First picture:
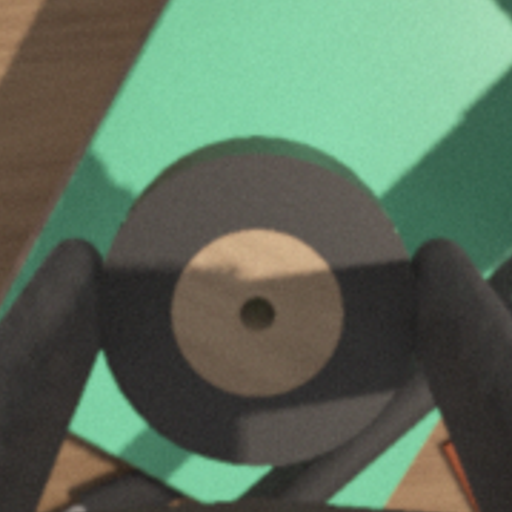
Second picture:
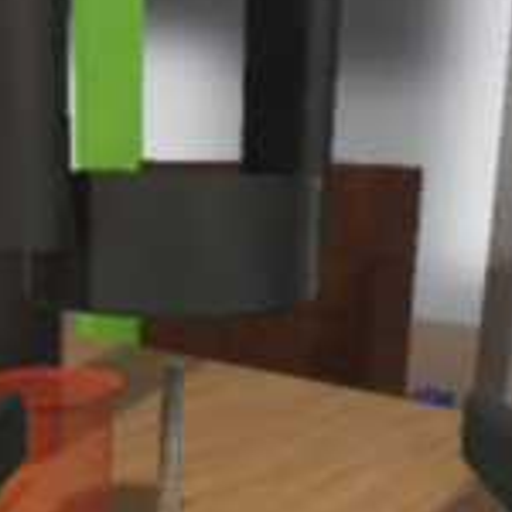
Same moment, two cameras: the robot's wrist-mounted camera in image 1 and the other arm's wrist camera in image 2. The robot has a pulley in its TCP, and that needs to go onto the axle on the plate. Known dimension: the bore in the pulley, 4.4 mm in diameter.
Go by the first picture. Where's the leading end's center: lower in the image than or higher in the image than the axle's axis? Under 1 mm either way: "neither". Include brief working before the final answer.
Leading end at (257, 280), axle at (257, 263)
Gap along the axis ≈ 9.6 mm
Pushed straight on, it lands at (257, 263)
Its miss has a component of 0.0 px down in the image
Scale that way ≈ 6.87 px/mm
Offset = 0.0 / 6.87 = 0.0 mm
Final answer: neither
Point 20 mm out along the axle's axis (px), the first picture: (257, 300)
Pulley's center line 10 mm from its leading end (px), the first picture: (257, 299)
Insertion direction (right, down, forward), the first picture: [0.00, -0.20, 0.98]
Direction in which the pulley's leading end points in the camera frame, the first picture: [0.00, -0.20, 0.98]
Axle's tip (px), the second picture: (171, 363)
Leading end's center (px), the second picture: (171, 296)
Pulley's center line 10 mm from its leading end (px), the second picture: (172, 223)
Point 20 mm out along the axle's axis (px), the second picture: (172, 220)
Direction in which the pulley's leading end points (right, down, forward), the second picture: [-0.03, 0.97, 0.24]
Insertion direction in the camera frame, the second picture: [-0.03, 0.97, 0.24]
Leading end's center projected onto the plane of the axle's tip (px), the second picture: (171, 363)
